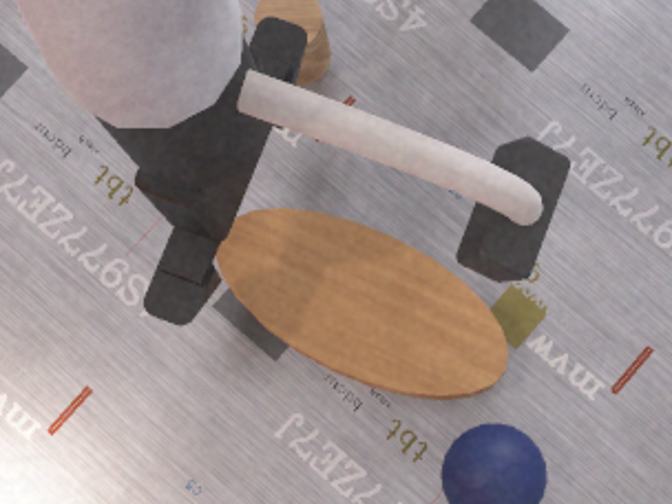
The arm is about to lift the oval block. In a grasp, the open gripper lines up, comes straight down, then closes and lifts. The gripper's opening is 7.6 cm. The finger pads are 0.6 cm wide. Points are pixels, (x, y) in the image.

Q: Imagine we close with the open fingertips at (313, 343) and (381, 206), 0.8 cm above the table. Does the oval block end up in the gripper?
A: No
